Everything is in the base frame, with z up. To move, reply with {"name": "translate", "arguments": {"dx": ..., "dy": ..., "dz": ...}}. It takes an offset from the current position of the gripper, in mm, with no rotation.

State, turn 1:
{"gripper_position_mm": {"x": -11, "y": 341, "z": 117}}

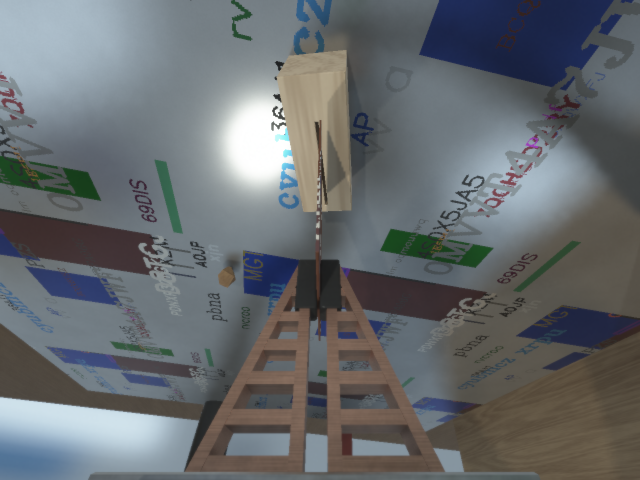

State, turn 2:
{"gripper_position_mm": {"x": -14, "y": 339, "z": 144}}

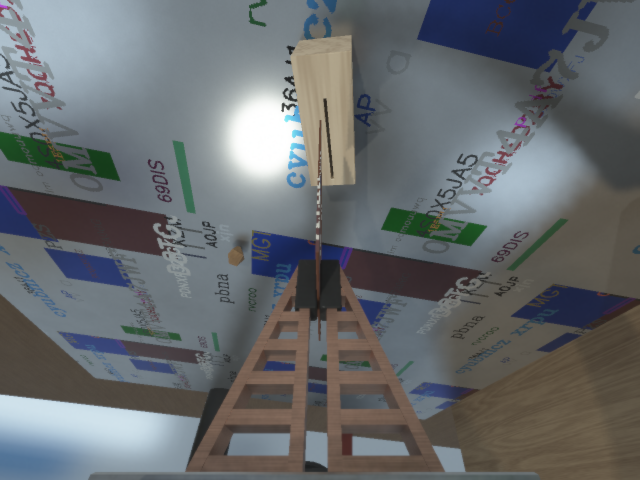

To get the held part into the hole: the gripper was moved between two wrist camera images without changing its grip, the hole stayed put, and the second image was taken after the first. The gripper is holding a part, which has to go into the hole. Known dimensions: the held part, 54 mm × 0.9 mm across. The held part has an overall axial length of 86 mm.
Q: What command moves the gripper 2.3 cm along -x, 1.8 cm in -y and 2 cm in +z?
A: {"name": "translate", "arguments": {"dx": -23, "dy": -18, "dz": 20}}
